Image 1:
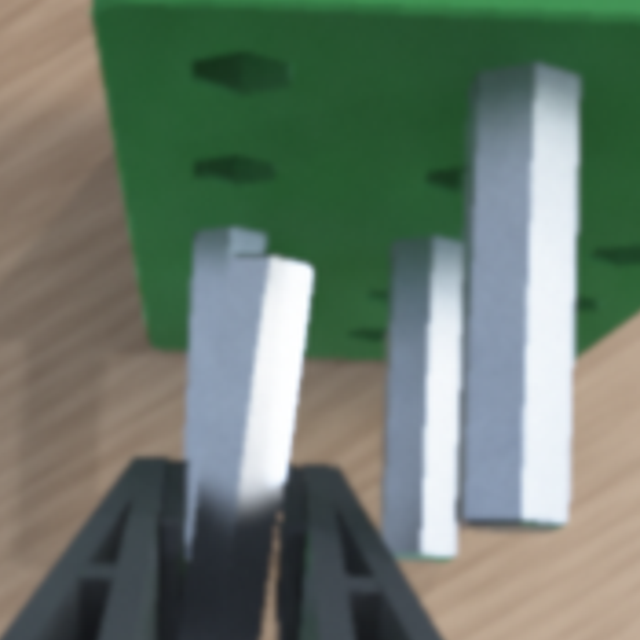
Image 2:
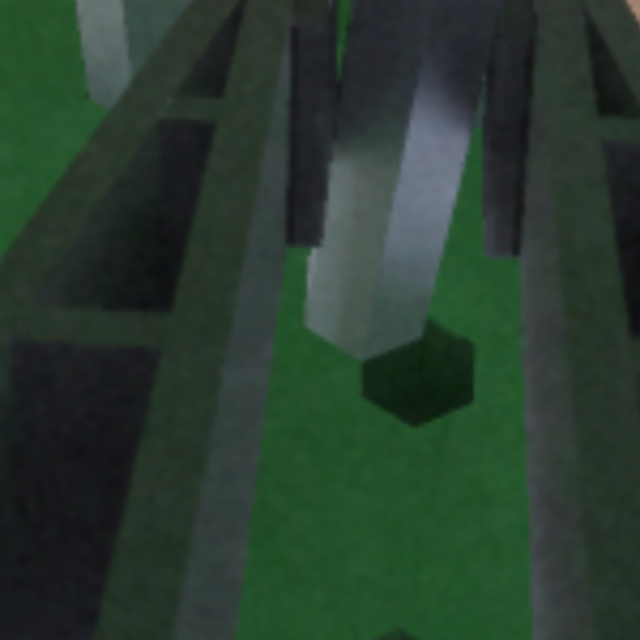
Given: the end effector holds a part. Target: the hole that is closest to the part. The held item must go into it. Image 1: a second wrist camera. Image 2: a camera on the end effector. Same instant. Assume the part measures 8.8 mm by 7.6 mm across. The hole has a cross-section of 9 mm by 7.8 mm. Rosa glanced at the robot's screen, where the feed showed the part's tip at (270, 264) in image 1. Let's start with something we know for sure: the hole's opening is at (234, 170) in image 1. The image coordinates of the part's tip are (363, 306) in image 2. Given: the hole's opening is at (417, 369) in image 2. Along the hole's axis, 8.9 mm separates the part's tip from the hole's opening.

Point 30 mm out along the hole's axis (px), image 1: (219, 489)
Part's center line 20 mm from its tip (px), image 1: (241, 476)
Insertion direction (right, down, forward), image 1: [0.05, -1.00, 0.08]
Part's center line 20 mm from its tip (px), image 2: (398, 132)
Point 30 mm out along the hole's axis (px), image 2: (433, 115)
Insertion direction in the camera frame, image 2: [0.01, 0.61, 0.79]
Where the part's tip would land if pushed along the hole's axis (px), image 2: (362, 372)
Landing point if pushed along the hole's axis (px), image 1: (274, 170)
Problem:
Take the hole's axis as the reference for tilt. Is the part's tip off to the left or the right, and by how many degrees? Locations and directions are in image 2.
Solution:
The left, 5°
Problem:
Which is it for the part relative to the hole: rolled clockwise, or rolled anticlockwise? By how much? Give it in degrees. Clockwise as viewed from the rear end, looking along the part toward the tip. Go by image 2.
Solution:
1 deg anticlockwise
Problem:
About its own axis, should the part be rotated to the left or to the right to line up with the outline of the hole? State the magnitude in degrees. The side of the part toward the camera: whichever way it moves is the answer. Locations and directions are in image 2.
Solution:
1 deg left
